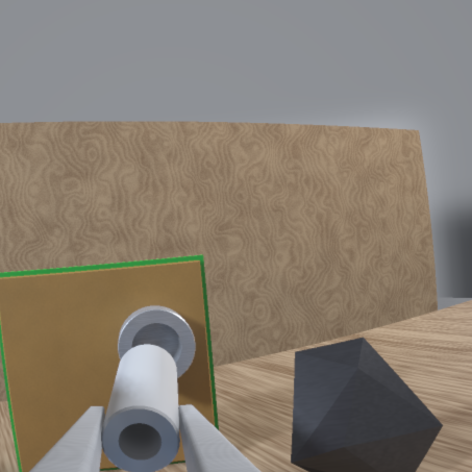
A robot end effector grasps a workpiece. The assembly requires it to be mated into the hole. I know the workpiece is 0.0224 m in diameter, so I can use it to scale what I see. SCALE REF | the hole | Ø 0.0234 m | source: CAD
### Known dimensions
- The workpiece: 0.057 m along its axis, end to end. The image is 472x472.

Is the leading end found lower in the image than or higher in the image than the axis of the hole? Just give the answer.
lower

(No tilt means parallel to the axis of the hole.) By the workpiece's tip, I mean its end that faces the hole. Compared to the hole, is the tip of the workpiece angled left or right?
Right.

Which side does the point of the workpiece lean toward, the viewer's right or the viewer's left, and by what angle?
The viewer's right, 4°

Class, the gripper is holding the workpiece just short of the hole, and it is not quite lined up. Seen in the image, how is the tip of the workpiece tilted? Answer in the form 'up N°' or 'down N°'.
up 8°
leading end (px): [147, 371]
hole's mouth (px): [156, 347]
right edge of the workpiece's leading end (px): [176, 372]
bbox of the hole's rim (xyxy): [131, 323, 181, 371]
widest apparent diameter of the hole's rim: 50 px
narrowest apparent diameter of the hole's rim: 48 px
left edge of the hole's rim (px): [131, 347]

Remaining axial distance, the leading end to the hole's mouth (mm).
Unclear when looking along the axis: probably 39 to 65 mm. A side view would help.
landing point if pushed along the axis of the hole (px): [143, 349]
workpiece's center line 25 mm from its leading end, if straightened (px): [150, 388]
